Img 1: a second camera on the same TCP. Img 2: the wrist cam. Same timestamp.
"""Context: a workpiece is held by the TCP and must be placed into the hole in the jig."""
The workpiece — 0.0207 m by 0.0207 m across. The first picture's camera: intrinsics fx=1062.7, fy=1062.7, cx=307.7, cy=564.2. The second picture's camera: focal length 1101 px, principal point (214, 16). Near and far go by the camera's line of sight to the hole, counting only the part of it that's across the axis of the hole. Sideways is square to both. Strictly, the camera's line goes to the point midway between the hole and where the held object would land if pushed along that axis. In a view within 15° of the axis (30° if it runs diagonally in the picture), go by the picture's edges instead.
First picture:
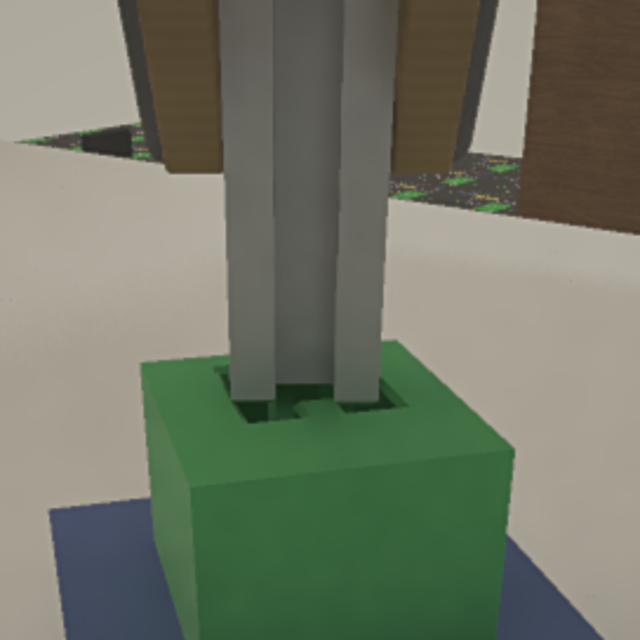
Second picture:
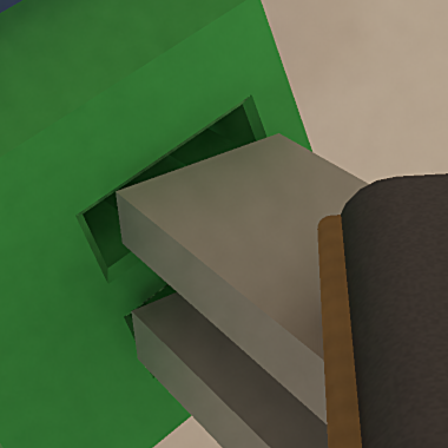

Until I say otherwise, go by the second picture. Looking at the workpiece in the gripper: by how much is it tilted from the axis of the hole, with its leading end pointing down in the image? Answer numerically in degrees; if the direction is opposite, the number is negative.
-2
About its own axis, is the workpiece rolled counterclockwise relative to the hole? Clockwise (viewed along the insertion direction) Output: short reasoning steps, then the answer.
Across its leading end, its midline runs from (129, 272) to (277, 213)
Matched to the hole, that would run from (135, 292) to (273, 195)
So it's rolled about 15° clockwise
=> no
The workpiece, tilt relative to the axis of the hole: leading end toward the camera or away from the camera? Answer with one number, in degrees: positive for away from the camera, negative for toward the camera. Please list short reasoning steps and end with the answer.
Leading end at (206, 242)
20 mm back along its center line: (312, 325)
If it were straight, that would be at (319, 319)
The difference has a component of 2.4 px toward the camera
At about 7.02 px/mm, that's 2.4 / 7.02 = 0.3 mm
Its rear end leans asin(0.3 / 20) = 1° that way, so its leading end points away from the camera
=> 1
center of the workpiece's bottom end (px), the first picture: (304, 376)
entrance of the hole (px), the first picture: (306, 385)
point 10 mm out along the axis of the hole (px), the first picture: (305, 320)
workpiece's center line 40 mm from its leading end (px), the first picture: (307, 84)
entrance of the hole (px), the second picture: (202, 237)
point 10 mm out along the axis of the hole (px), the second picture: (253, 272)
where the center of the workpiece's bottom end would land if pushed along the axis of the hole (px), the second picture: (198, 236)
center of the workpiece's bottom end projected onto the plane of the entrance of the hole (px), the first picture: (304, 387)
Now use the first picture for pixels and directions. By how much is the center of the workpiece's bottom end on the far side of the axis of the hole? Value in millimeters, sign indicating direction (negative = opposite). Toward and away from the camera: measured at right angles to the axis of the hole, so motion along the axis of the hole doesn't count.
-0.5
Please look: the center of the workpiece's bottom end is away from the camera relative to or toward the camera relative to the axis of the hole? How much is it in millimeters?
toward, 0.5 mm
